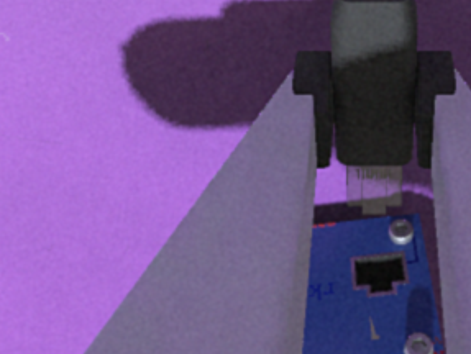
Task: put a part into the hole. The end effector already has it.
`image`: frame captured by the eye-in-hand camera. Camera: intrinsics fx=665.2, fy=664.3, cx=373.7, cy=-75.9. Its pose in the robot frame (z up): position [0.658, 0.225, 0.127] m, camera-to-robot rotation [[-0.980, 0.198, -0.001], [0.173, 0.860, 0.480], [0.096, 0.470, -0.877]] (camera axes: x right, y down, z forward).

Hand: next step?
Tilt the part's rear end 3 deg left, pivoting on its tip. Twist it 6 deg counterclockwise, as seen from its rear end. Move the part 3.6 mm away from the camera. Then push it straight in.

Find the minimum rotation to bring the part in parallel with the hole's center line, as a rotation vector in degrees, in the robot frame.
[1, 0, 3]

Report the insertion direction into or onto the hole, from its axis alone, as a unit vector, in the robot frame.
[0.12, 0.99, 0.00]
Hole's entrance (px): (379, 270)
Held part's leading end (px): (374, 193)
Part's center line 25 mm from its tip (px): (374, 109)
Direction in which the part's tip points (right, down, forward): [0.00, 0.88, 0.48]
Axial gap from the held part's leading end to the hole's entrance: 32.1 mm
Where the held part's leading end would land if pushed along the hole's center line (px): (380, 283)
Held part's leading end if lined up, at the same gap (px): (372, 180)
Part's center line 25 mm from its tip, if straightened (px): (368, 108)
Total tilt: 3 deg
